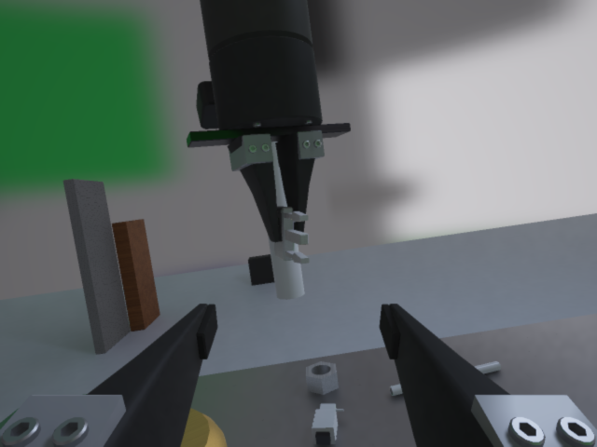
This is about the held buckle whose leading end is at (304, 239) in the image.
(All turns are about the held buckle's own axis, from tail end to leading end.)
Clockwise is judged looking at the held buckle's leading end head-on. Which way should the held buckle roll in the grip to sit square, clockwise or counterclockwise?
Counterclockwise
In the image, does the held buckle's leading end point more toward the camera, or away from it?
Toward
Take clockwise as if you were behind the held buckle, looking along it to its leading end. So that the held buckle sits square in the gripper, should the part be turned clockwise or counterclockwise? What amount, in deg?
Clockwise, 5 degrees
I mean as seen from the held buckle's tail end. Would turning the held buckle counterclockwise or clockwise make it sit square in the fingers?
Clockwise
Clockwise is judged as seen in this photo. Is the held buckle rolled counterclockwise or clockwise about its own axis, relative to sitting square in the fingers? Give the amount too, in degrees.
Clockwise, 5 degrees
